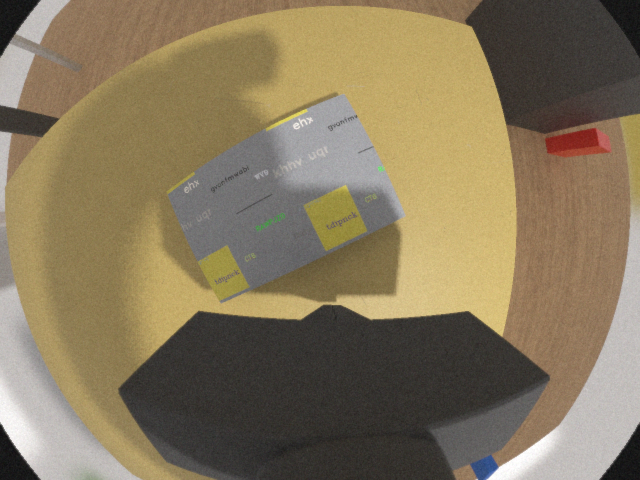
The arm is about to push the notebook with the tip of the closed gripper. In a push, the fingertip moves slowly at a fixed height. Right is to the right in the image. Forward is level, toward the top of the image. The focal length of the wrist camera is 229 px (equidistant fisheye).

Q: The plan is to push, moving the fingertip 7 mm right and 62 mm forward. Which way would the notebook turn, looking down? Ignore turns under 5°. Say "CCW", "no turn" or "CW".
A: CCW
